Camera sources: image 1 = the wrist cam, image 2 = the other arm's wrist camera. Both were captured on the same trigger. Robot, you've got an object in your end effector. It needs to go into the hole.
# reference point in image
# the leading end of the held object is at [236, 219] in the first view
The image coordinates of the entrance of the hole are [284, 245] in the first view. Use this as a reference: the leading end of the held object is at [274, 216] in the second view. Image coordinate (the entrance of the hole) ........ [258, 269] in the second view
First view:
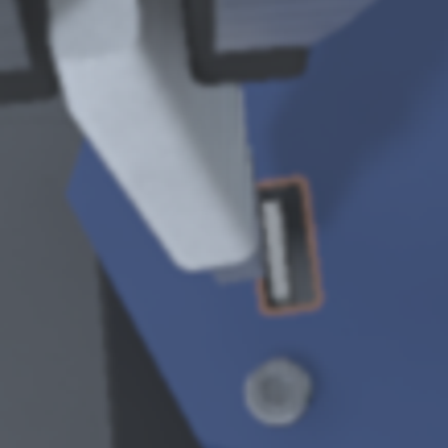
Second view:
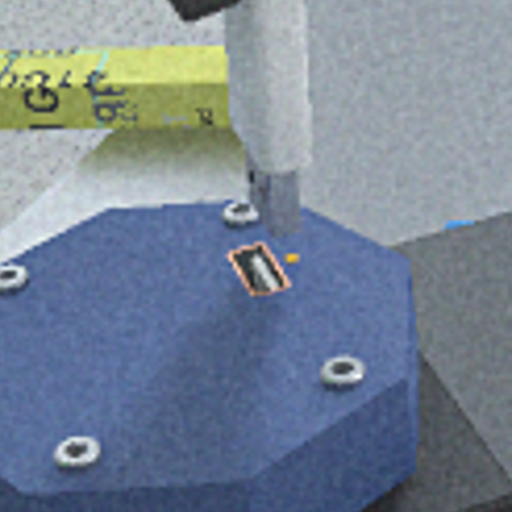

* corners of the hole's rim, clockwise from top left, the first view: [252, 188], [301, 181], [317, 303], [266, 310]
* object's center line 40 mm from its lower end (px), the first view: [123, 21]
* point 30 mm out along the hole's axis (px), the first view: [246, 121]
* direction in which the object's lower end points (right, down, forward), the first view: [0.20, 0.34, 0.92]
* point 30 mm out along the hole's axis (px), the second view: [230, 91]
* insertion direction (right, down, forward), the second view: [0.09, 0.85, 0.52]
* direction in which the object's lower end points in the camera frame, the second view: [0.01, 0.85, 0.52]
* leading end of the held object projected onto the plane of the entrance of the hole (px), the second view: [281, 263]
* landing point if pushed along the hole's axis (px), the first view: [247, 249]
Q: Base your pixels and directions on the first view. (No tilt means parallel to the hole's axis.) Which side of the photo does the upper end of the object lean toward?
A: The left.
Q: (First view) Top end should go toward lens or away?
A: toward
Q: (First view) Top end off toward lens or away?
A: away
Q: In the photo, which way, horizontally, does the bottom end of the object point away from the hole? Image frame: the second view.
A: Left
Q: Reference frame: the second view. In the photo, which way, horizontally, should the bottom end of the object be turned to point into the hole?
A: Right
